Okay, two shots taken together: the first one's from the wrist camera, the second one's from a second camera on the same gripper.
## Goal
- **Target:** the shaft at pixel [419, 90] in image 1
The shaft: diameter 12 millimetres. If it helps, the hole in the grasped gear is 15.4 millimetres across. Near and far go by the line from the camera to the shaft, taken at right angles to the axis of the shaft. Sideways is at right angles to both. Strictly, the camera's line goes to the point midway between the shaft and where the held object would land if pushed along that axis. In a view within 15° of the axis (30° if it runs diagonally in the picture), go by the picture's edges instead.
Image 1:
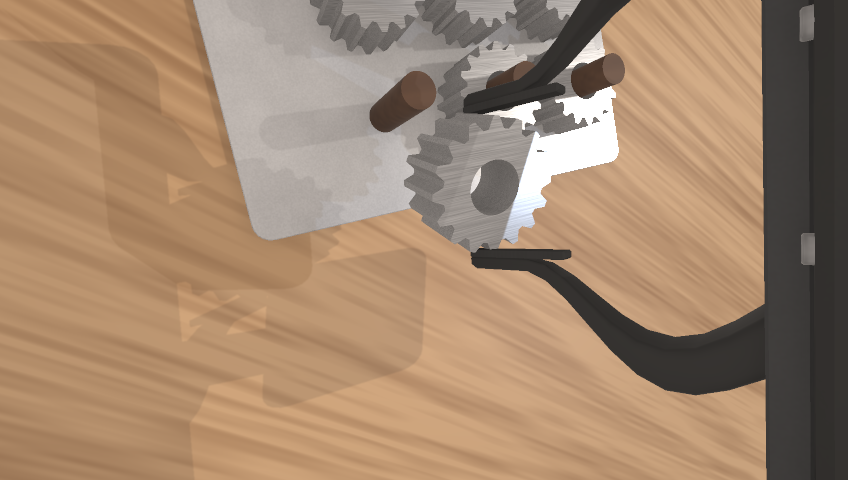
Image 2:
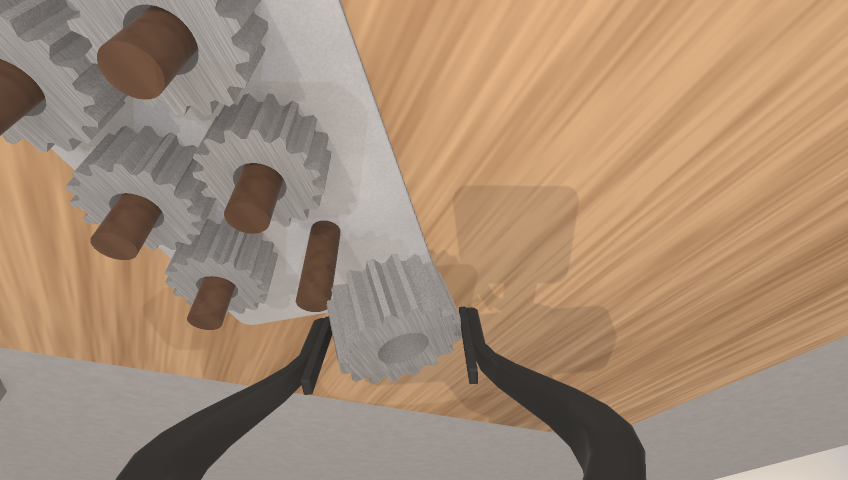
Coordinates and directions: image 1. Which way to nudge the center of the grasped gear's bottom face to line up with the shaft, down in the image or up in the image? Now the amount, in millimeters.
up, 29 mm
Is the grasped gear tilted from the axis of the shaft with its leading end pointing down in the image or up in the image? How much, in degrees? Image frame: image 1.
up, 15°
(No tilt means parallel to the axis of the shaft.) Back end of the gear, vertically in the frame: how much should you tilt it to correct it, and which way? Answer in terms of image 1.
15°, up
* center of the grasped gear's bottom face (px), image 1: (459, 175)
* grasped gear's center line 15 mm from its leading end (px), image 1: (485, 184)
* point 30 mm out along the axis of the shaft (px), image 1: (466, 53)
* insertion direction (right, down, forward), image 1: [-0.40, -0.03, 0.92]
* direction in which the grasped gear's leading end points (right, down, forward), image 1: [-0.40, -0.30, 0.87]
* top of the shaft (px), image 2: (313, 302)
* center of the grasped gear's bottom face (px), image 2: (386, 295)
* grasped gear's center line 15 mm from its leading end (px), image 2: (398, 334)
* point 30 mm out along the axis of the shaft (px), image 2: (298, 386)
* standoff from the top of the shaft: 6 mm
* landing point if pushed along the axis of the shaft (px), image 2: (386, 280)
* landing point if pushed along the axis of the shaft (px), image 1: (451, 177)
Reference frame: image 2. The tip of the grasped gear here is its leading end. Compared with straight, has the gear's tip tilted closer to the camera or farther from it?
Farther from the camera.
